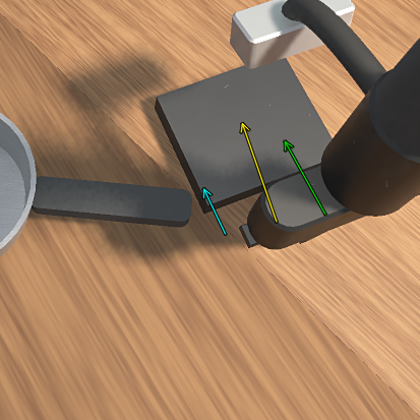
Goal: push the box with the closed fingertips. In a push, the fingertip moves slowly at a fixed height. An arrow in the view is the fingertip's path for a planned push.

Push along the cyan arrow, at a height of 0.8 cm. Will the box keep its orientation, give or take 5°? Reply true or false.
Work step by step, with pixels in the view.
The push goes from (225, 234) to (204, 189).
In the view, it goes mostly up.
The center of mass is at (244, 130).
The push's line passes left of the center of mass.
Pushing up, left of the center of mass, turns it clockwise.
Answer: false
